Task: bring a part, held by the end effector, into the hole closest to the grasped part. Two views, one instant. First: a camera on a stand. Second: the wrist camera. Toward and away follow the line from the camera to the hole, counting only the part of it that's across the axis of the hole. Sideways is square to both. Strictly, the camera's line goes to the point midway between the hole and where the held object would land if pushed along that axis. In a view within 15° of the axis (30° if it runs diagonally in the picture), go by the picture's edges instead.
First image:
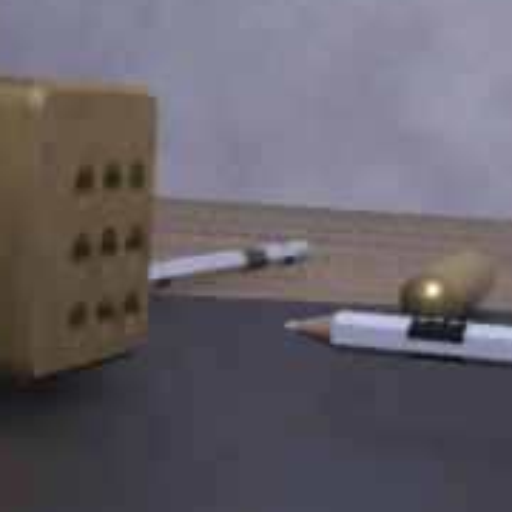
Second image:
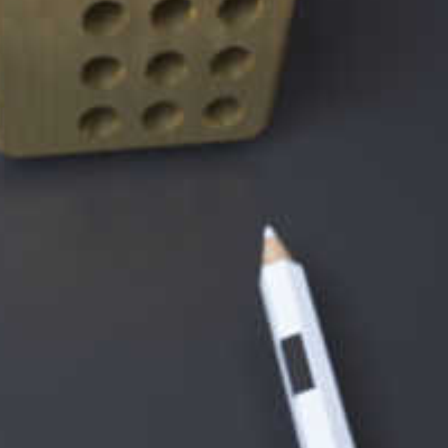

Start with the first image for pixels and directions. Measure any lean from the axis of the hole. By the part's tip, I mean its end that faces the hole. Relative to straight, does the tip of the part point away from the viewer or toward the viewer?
away
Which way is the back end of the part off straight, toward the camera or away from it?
Toward the camera, by 4°.
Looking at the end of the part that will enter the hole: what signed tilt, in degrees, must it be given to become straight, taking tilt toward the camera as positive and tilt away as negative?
4°
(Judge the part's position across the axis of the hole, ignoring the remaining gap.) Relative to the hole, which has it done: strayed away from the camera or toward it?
away
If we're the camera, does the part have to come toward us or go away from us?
toward us
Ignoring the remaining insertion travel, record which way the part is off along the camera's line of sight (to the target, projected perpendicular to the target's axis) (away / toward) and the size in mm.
Away, 0.8 mm
